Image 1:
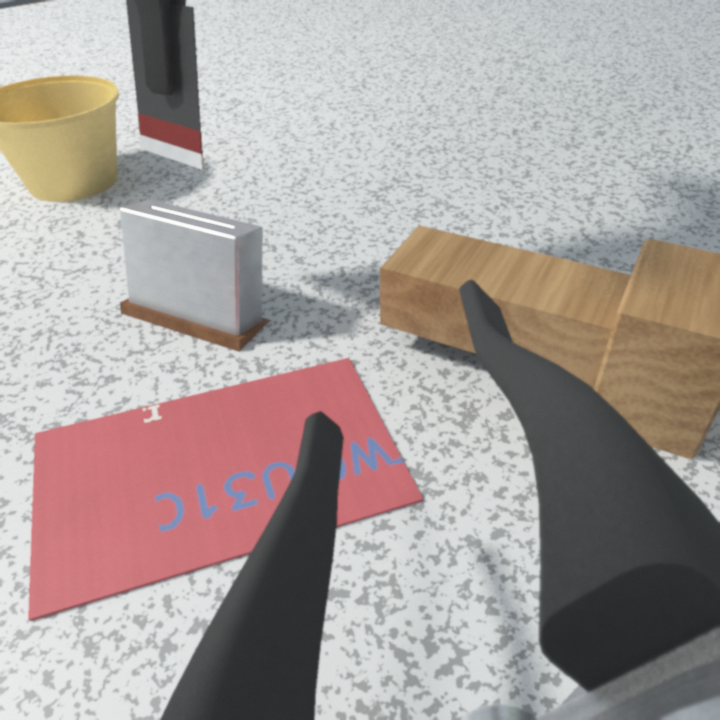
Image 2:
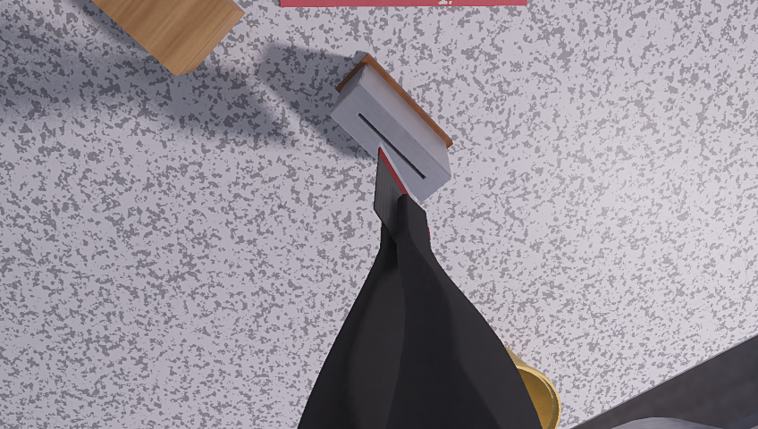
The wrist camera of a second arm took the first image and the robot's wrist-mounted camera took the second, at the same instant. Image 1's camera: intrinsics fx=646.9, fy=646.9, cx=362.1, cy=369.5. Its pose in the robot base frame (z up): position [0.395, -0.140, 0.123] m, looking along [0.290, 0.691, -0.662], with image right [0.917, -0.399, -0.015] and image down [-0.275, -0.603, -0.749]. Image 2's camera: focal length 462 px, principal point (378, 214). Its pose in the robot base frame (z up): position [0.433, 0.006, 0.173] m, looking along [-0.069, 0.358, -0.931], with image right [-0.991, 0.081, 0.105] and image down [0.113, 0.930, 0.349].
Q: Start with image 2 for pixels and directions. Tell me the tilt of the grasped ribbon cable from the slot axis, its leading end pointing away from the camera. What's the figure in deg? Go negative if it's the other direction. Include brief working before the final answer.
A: If it were straight, the grasped ribbon cable would be seen about 26° from end-on
It's seen about 25° from end-on
Its rear end leans 26 - 25 = 1° closer to the camera, so its leading end points farther from the camera
Answer: 1

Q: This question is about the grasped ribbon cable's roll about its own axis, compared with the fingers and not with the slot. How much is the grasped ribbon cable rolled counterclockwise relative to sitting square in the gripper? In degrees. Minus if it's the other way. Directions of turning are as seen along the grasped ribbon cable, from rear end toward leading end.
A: -15

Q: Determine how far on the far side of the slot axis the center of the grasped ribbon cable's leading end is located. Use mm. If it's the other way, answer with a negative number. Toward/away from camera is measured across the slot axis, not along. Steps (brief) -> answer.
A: Image 2: leading end at (404, 183), slot at (392, 147)
Image 1: leading end at (171, 158), slot at (190, 217)
Let g be the gap along the axis, d the offset away from image 2's camera, and s the offset to the right in image 2
s ≈ 4.3 mm
In image 2 it looks 10.1 mm out along the axis: 0.37 g + 0.93 d - 0.04 s = 10.1
In image 1 it looks 16.2 mm out along the axis: 0.96 g + 0.29 d - 0.02 s = 16.2
Solving: g = 15.5 mm, d = 4.9 mm
Answer: 4.9

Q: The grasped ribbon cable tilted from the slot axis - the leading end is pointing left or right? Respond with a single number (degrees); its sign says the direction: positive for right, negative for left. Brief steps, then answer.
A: Leading end at (404, 183)
10 mm back along its center line: (405, 199)
If it were straight, that would be at (404, 200)
The difference has a component of 1.0 px right
At about 3.7 px/mm, that's 1.0 / 3.7 = 0.3 mm
Its rear end leans asin(0.3 / 10) = 2° that way, so its leading end points left
Answer: -2

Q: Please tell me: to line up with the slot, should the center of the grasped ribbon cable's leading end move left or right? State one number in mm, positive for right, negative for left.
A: -4.3

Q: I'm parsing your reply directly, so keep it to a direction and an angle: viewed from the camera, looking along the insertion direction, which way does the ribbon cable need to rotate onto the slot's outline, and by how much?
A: counterclockwise 15°

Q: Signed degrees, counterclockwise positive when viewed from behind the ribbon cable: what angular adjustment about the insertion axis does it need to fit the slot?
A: +15
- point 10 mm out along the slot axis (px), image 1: (188, 182)
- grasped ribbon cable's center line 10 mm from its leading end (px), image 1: (168, 121)
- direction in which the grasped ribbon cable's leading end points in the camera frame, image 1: [-0.07, 0.86, 0.51]
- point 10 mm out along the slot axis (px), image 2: (391, 160)
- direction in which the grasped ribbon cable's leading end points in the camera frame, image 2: [0.03, -0.49, 0.87]
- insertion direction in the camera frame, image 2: [0.06, -0.50, 0.87]
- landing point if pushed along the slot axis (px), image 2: (405, 162)
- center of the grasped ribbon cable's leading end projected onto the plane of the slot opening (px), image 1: (174, 212)

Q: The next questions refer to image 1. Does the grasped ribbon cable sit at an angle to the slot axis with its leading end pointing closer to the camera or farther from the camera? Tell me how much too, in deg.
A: 1° farther
